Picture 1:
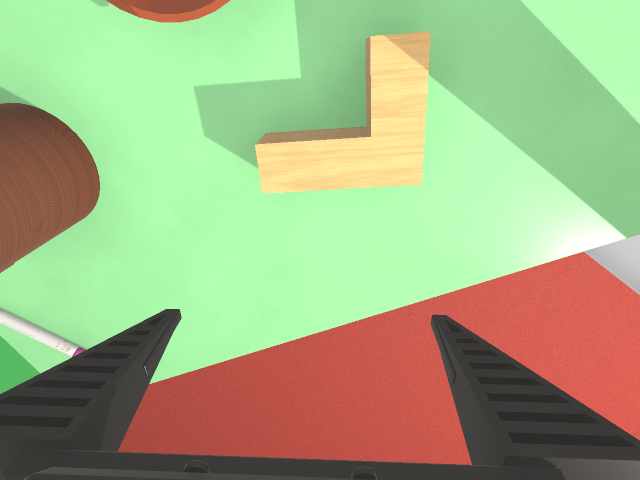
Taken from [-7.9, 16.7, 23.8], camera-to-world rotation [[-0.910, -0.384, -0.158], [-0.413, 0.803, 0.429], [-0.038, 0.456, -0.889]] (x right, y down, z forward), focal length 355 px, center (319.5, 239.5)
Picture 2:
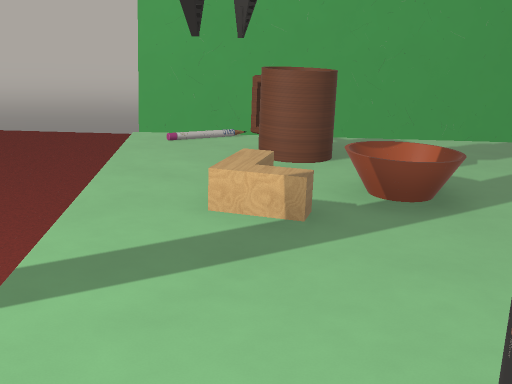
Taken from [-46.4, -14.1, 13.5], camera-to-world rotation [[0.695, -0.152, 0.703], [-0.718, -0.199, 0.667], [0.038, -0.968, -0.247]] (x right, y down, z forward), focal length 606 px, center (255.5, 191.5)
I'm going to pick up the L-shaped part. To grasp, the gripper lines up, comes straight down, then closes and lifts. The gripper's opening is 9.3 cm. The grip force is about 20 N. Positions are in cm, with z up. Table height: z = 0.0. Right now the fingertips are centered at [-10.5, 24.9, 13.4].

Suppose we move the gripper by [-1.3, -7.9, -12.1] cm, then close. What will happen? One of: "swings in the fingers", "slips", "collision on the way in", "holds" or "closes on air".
holds

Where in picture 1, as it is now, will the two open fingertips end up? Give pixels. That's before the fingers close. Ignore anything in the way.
[315, 94] and [475, 94]

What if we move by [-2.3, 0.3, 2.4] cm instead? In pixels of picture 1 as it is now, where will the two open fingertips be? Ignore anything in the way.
[219, 390] and [506, 399]

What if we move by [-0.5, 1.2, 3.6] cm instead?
[142, 423] and [452, 434]

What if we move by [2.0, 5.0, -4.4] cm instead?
[154, 314] and [327, 318]

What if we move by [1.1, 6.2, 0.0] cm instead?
[123, 404] and [331, 411]
